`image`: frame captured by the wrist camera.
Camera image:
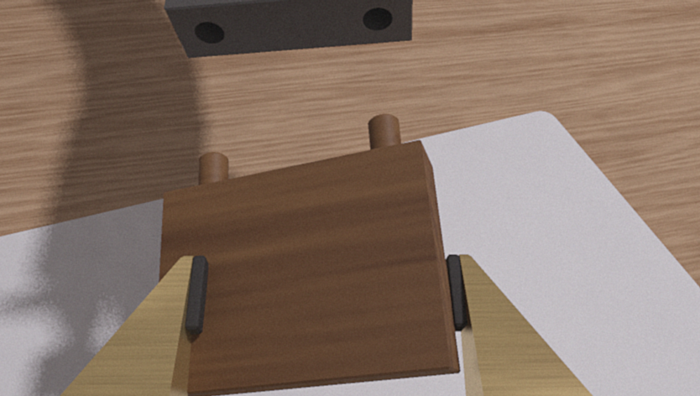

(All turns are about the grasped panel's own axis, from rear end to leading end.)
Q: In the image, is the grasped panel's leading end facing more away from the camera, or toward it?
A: Away

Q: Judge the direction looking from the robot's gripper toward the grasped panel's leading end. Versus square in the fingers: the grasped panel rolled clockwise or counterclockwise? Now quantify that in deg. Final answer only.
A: 20 degrees counterclockwise
